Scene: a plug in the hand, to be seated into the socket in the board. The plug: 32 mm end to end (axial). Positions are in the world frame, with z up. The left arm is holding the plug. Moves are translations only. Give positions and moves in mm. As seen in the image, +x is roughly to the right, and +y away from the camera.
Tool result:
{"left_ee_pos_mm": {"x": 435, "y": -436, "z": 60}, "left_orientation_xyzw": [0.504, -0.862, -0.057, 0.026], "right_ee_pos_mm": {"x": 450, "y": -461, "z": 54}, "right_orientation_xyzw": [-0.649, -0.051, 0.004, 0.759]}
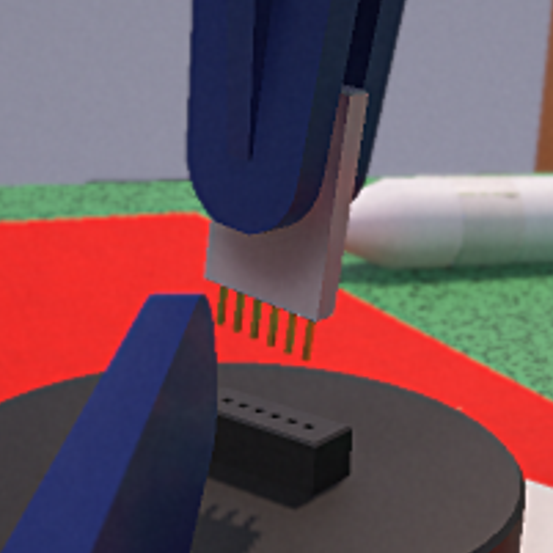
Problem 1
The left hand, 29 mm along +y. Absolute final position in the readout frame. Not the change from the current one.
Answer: {"x": 435, "y": -407, "z": 60}

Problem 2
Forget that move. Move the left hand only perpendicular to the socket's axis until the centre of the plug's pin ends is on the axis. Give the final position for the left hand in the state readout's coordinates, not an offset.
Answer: {"x": 436, "y": -434, "z": 60}
